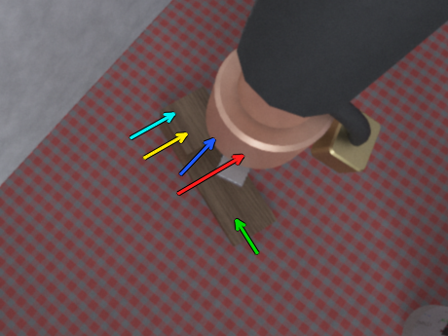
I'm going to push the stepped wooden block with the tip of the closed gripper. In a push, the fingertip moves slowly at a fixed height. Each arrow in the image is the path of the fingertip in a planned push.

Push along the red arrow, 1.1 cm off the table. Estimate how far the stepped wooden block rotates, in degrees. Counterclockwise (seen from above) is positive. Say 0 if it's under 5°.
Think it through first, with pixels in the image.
The push goes from (178, 193) to (242, 156).
In the image, it goes mostly right.
The center of mass is at (204, 149).
The push's line passes below the center of mass.
Pushing right, below the center of mass, turns it counterclockwise.
Answer: 32
